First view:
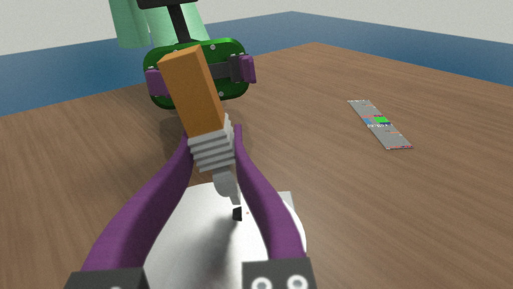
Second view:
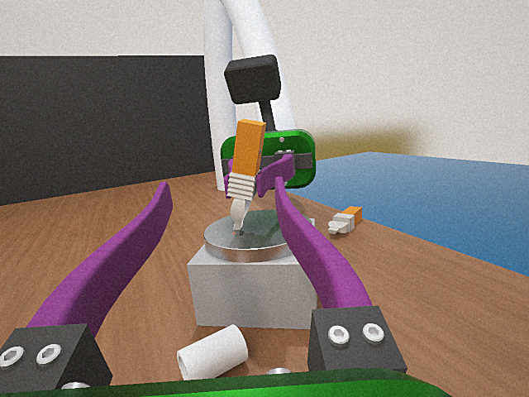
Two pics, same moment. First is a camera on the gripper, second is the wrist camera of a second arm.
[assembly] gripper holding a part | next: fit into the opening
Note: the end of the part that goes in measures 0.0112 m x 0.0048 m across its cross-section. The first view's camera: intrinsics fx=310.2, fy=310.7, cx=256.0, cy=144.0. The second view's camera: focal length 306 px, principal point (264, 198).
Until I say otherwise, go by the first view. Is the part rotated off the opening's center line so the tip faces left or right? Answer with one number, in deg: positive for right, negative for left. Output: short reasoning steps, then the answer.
Tip at (236, 199)
50 mm back along its center line: (202, 112)
If it were straight, that would be at (231, 111)
The difference has a component of 28.6 px left
At about 2.29 px/mm, that's 28.6 / 2.29 = 12.5 mm
Its back end leans asin(12.5 / 50) = 14° that way, so its tip points right
So: 14

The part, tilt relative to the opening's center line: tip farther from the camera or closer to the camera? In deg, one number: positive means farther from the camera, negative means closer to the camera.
-5

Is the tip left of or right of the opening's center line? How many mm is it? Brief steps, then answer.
Tip at (236, 199), opening at (237, 213)
Gap along the axis ≈ 6.5 mm
Pushed straight in, it lands at (237, 209)
Its miss has a component of 0.5 px right
Scale that way ≈ 1.92 px/mm
Offset = 0.5 / 1.92 = 0.3 mm
So: 0.3 mm right

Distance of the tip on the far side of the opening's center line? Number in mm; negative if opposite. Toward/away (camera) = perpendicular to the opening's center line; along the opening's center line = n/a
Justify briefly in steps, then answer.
The first view: tip at (236, 199), opening at (237, 213)
The second view: tip at (238, 227), opening at (240, 233)
Let g be the gap along the axis, d the offset away from the first view's camera, and s the offset to the right in the first view
s ≈ 0.3 mm
In the first view it looks 7.1 mm out along the axis: 0.72 g + 0.69 d = 7.1
In the second view it looks 4.8 mm out along the axis: 0.93 g - 0.35 d + 0.09 s = 4.8
Solving: g = 6.5 mm, d = 3.5 mm
So: 3.5
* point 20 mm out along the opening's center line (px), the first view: (235, 183)
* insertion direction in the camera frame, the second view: [0.09, 0.96, 0.26]
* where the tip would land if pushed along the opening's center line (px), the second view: (239, 235)

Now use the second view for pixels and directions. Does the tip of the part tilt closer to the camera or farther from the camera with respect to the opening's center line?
farther

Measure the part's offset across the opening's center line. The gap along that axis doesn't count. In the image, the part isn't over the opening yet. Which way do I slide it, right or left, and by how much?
Right, 1.1 mm

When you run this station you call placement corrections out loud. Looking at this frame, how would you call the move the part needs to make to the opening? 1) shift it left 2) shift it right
2
